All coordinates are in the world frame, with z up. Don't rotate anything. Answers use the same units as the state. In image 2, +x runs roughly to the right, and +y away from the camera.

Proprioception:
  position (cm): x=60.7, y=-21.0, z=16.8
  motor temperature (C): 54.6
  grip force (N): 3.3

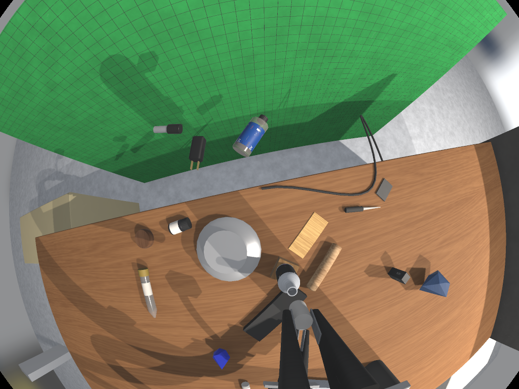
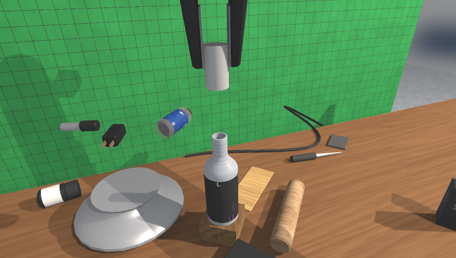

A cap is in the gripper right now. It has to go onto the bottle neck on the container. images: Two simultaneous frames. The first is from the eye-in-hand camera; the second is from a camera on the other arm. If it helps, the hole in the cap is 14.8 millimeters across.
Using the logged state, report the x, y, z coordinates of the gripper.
x=60.7, y=-21.0, z=16.8
